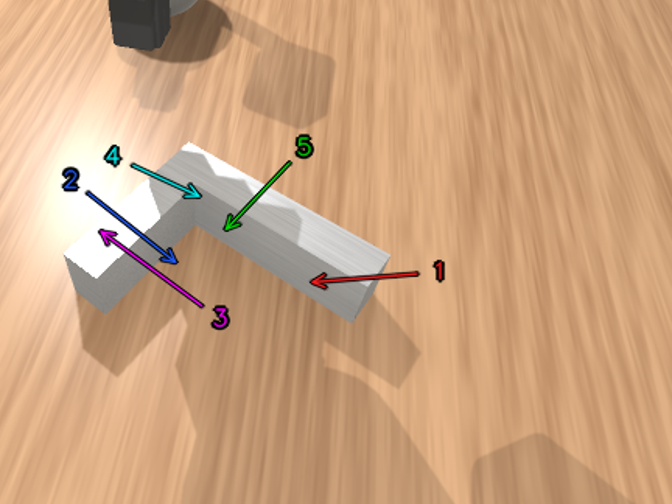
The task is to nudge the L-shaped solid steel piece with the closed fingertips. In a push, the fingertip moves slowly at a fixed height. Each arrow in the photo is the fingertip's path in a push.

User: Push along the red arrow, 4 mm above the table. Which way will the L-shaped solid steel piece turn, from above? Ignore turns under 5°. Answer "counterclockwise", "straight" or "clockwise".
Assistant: clockwise
